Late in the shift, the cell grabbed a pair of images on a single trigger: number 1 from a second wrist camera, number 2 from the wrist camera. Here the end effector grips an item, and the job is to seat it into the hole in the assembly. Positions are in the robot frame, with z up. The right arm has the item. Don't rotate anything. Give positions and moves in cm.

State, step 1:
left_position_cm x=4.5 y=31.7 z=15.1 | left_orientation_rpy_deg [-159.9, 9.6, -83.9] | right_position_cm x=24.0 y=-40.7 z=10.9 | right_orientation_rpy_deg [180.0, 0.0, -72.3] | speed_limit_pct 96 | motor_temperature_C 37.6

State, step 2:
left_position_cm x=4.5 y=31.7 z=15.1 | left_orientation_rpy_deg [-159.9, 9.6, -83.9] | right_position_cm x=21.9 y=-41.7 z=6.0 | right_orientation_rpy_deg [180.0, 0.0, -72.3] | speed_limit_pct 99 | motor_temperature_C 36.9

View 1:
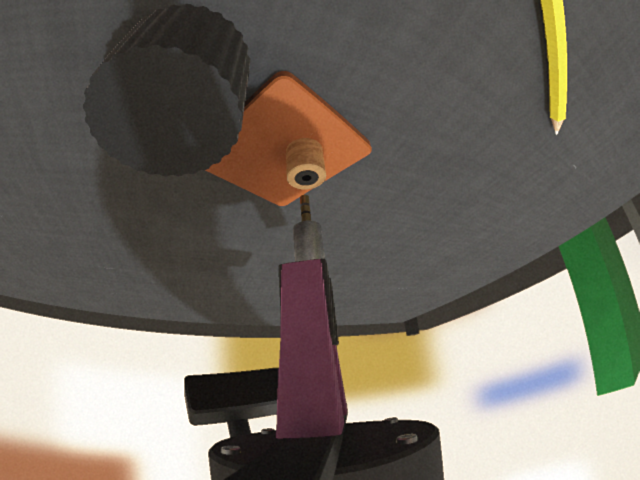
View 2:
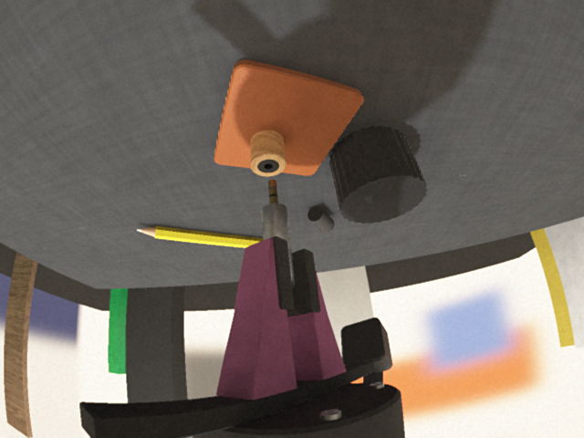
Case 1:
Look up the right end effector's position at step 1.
x=24.0 y=-40.7 z=10.9

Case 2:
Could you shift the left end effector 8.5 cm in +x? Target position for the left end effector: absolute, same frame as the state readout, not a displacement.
x=13.0 y=31.7 z=15.1

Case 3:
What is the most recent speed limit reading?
99%

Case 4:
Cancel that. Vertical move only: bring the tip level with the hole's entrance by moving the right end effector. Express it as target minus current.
x=0.0 y=0.0 z=-0.9
